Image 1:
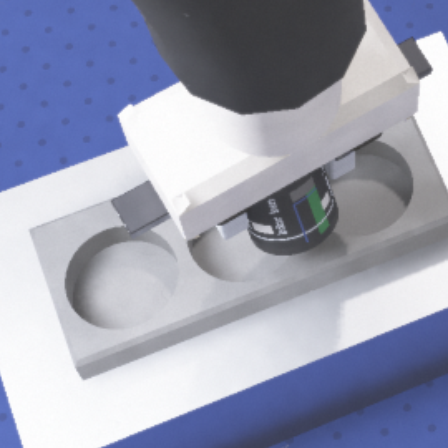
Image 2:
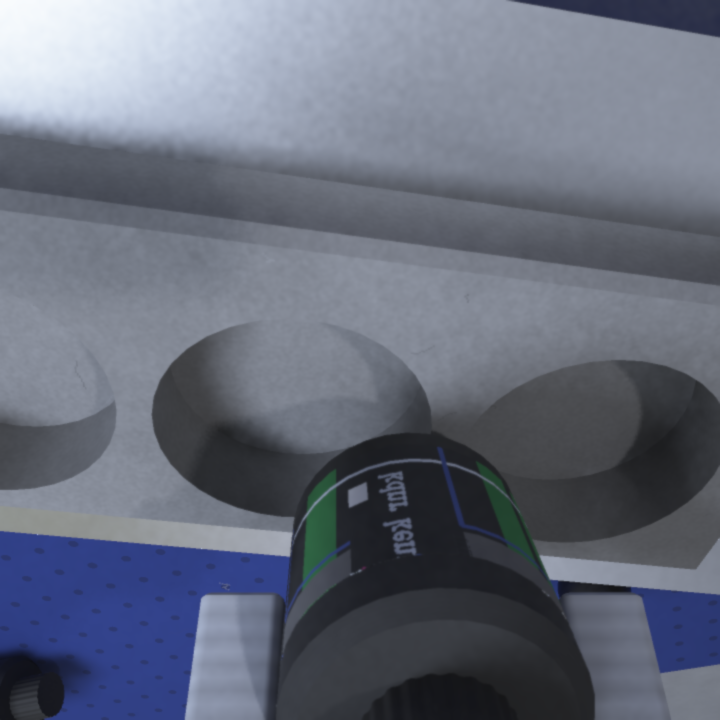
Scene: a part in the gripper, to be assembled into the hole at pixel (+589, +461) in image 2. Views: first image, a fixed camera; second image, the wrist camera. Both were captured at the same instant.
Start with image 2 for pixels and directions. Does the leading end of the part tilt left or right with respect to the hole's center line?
Left
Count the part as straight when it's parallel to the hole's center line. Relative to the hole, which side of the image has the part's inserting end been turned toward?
Left
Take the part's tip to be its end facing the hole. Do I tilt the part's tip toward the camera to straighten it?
Yes.
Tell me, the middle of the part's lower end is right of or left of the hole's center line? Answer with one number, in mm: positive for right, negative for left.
-28
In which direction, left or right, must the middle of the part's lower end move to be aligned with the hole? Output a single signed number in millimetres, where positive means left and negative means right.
-28
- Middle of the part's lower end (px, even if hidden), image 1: [295, 225]
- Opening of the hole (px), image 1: [358, 186]
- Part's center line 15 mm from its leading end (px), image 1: [284, 196]
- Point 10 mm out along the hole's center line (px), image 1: [356, 174]
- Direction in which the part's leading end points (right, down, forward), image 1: [0.14, 0.72, 0.68]
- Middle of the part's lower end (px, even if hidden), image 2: [404, 528]
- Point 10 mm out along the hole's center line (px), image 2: [606, 515]
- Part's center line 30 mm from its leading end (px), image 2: [428, 677]
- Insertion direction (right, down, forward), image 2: [-0.01, -0.65, 0.76]
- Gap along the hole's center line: 8 mm
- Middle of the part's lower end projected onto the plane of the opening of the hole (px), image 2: [401, 484]
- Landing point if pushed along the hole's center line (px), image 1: [298, 234]
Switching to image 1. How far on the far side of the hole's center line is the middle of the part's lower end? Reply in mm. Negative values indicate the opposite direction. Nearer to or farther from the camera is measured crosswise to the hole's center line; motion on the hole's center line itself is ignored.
-14
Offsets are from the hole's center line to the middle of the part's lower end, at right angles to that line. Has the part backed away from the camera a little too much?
No
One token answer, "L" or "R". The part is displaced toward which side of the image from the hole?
L
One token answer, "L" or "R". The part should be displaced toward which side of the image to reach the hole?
R
